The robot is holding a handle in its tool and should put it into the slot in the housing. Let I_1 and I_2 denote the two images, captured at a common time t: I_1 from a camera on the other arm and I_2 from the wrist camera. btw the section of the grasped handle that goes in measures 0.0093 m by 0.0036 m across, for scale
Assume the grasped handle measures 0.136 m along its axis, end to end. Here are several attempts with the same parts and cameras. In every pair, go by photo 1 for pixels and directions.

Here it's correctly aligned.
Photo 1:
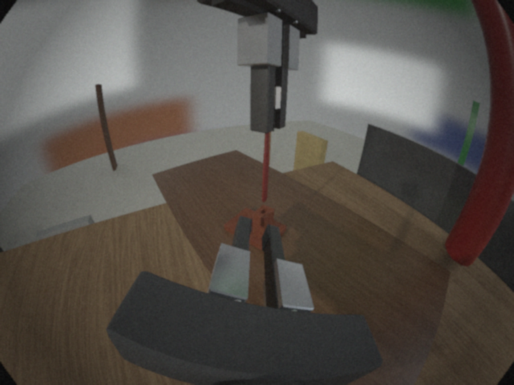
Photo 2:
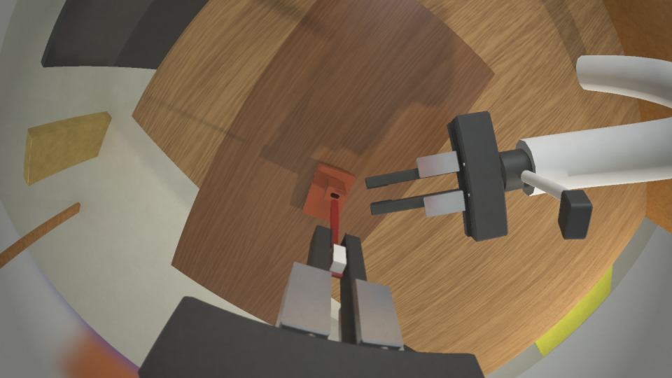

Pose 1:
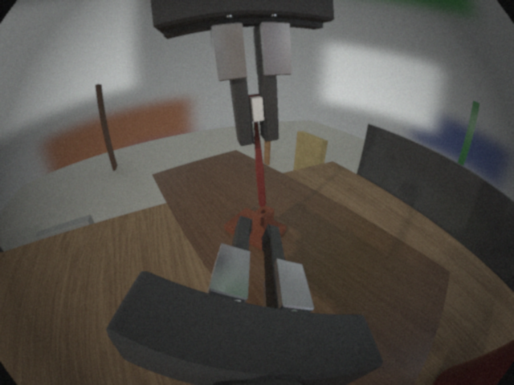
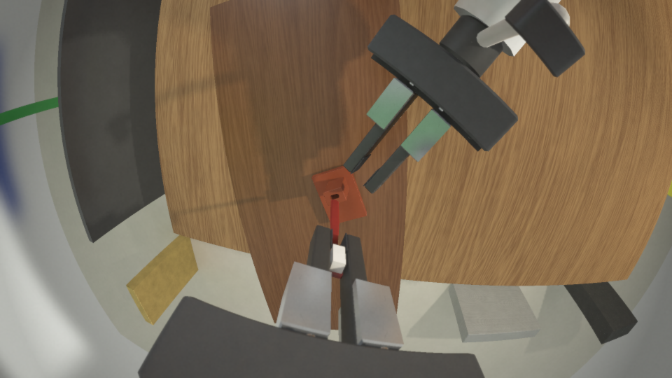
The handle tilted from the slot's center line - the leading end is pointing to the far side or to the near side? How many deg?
Far side, 7°
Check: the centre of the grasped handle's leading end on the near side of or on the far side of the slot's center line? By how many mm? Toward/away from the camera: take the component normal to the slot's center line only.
0 mm
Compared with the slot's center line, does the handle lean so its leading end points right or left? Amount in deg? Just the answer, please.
Right, 5°
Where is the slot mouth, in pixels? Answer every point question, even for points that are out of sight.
[264, 211]

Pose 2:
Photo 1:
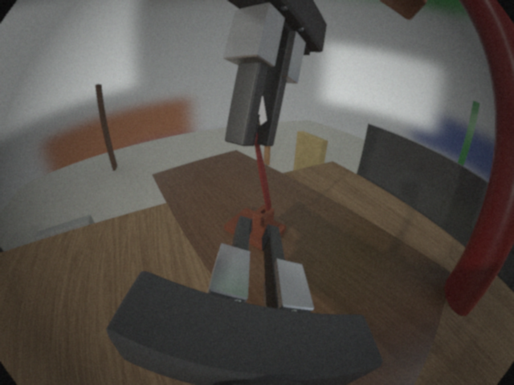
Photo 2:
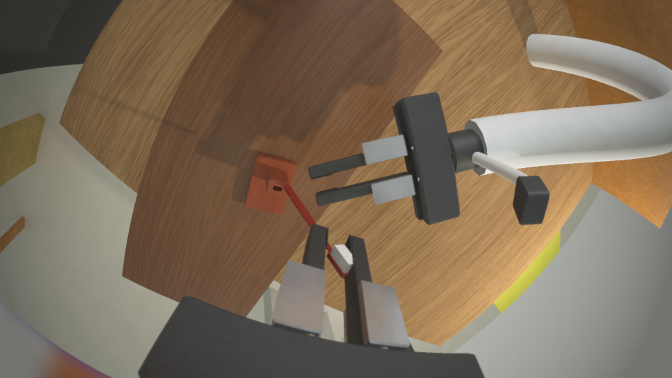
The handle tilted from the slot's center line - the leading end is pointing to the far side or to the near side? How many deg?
Far side, 13°
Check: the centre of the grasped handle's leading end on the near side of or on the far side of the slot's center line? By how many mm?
Near side, 11 mm
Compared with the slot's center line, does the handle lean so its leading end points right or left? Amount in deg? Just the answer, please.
Right, 9°
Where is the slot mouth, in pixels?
[264, 211]

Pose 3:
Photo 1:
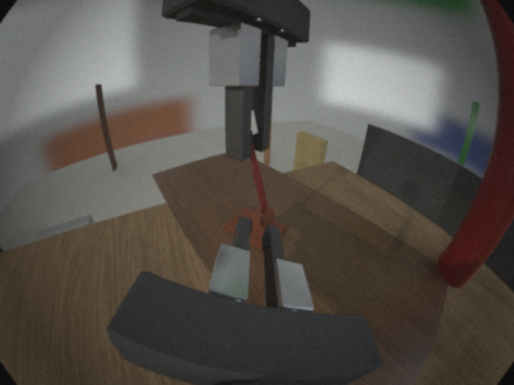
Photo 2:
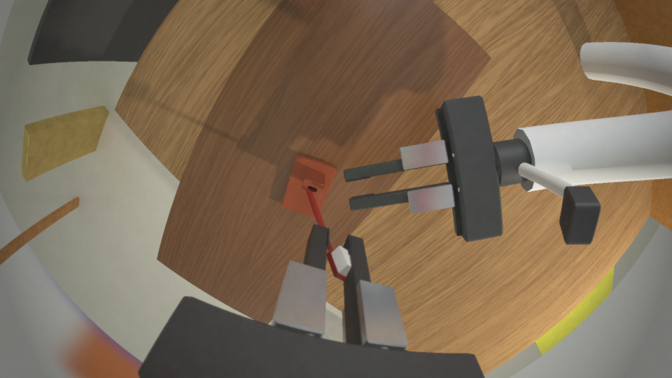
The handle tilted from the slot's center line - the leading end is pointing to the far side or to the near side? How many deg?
Far side, 14°
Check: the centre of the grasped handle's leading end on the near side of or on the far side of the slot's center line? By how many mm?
Far side, 4 mm
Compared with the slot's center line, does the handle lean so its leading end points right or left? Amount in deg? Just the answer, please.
Right, 10°
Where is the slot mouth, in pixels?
[264, 211]
